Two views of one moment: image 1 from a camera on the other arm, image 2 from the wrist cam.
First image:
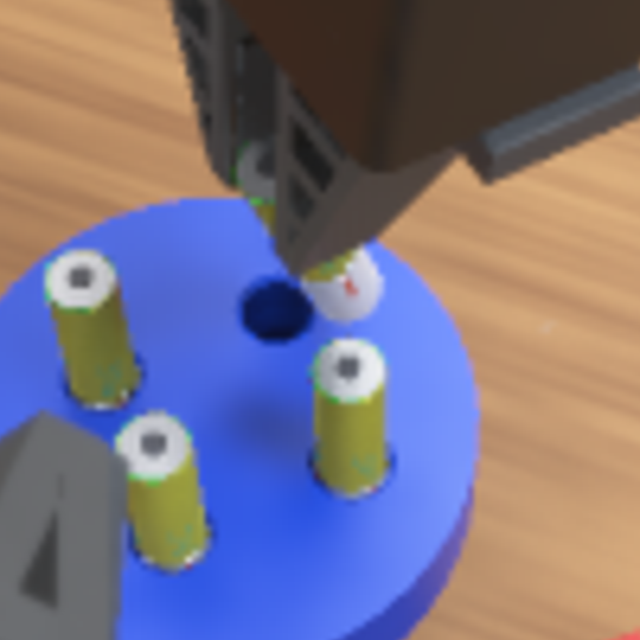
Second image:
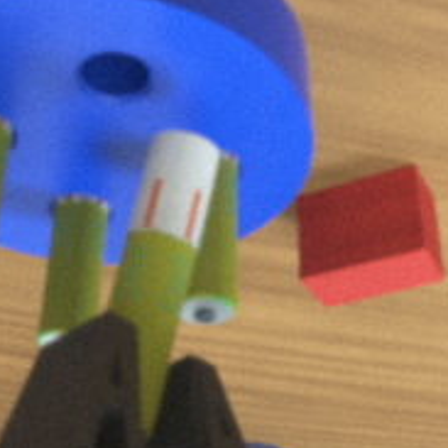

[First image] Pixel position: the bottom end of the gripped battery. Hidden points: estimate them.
(347,290)

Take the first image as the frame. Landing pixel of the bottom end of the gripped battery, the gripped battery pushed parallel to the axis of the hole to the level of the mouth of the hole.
(349,329)

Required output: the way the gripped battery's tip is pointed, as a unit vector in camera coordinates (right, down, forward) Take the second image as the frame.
[0.26, -0.89, 0.38]

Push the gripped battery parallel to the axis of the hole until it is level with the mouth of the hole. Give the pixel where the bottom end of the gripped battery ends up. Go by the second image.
(187,88)

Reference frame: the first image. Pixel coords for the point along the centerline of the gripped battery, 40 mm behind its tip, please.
(279,180)

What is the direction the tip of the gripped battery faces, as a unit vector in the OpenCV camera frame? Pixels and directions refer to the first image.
[0.24, 0.38, 0.89]

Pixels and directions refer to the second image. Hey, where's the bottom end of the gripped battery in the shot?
(185,145)

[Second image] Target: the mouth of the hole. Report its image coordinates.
(114,79)

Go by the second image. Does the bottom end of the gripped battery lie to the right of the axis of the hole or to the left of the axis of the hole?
Right

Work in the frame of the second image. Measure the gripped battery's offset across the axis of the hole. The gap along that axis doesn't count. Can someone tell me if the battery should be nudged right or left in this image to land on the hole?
It should be nudged left.

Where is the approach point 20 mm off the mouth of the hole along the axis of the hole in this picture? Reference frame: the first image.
(271,240)

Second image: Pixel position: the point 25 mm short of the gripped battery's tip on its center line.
(146,300)

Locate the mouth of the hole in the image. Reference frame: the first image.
(277,309)

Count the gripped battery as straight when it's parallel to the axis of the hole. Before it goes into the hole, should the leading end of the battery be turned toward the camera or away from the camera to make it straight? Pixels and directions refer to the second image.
away

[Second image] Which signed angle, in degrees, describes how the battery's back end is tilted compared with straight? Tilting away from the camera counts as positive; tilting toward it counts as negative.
+11°
